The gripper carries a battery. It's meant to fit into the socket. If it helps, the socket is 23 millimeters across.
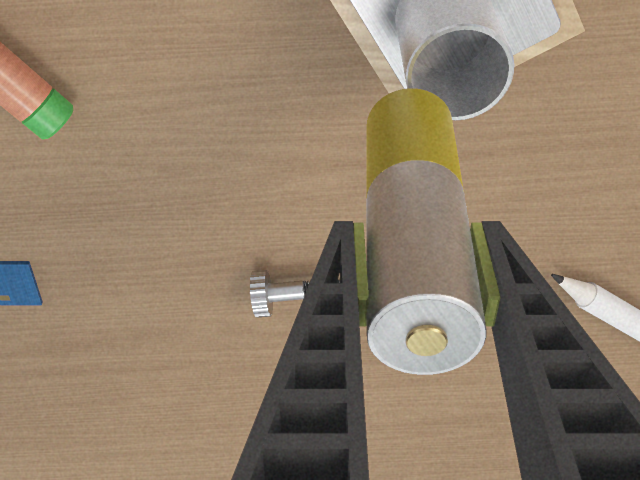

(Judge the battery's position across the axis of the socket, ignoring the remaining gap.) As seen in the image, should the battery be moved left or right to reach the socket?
Right

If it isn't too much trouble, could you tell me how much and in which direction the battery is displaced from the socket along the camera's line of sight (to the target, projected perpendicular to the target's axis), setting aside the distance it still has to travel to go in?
9.2 mm away from the camera

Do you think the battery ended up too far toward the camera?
No

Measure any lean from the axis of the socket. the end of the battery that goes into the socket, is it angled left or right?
right

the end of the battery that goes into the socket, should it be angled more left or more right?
left
